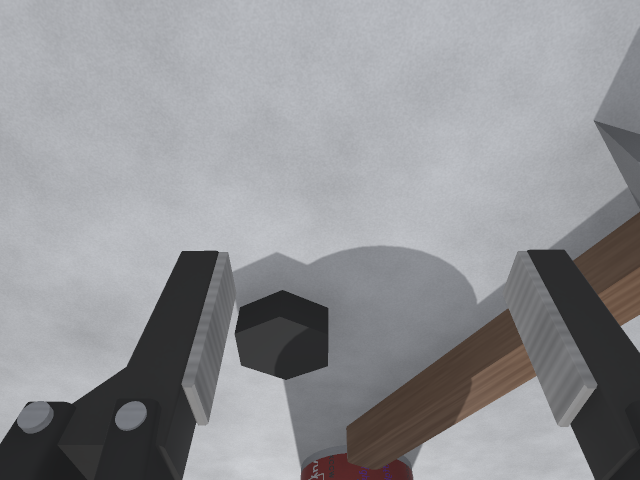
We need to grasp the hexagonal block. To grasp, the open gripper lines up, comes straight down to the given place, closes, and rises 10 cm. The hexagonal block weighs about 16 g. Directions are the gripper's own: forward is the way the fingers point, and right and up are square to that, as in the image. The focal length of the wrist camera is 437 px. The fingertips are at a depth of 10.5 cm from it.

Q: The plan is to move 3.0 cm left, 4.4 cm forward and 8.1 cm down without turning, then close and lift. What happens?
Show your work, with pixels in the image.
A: Open fingertips: (206, 334) and (357, 334)
Their height above the table: 0.6 cm
Way in: clear.
The fingers overlap it by 0.8 cm from their tips.
Width at the pads: 3.7 cm
Once gripped, the pads press on it head-on.
Weight: about 16 g
Center of mass: (284, 336), 0.0 cm horizontally from the middle of where it's gripped
The pads can hold that.
Answer: It's held firmly, and lifts cleanly.

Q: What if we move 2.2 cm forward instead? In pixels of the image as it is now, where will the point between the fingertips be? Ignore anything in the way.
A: (363, 216)

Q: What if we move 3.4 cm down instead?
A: (363, 356)

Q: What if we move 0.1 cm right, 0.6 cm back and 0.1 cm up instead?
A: (376, 287)

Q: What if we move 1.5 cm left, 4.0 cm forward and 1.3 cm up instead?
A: (310, 144)

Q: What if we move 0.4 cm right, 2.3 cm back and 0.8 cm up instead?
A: (406, 326)

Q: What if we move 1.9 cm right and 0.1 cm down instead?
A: (447, 274)

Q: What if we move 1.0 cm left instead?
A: (329, 272)
